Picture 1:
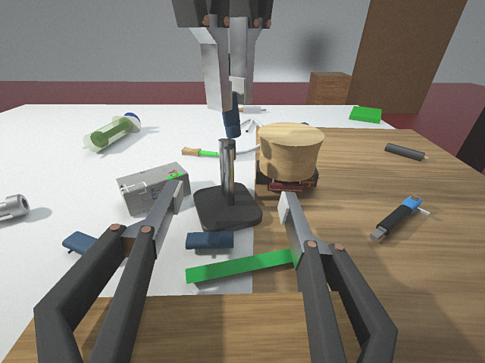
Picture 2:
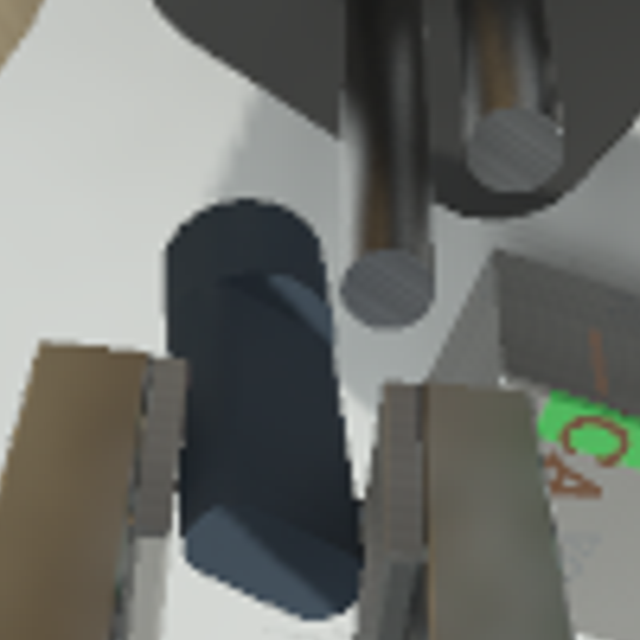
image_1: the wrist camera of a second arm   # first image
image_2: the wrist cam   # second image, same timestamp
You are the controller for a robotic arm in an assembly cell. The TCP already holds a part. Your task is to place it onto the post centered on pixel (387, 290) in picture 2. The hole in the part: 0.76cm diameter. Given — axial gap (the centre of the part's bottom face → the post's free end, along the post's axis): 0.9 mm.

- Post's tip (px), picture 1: (222, 140)
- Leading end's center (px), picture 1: (233, 135)
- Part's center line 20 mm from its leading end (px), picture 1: (230, 111)
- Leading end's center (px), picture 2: (242, 263)
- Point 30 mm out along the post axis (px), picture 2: (390, 530)
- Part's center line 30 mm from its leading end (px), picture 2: (272, 528)
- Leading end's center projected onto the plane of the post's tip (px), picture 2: (243, 257)
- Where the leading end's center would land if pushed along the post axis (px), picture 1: (233, 136)

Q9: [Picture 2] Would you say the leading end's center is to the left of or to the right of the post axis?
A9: Left

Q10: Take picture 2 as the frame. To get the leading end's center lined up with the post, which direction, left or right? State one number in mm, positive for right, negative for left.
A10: 11

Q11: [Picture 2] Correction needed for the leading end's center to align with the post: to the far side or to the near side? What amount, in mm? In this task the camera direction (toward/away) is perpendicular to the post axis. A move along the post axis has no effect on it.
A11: Far side, 3 mm

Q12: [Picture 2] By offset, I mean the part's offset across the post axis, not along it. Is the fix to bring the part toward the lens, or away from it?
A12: Away from the lens, 3 mm.

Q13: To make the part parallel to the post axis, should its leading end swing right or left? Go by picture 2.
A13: Right

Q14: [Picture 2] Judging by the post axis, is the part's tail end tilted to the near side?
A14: No
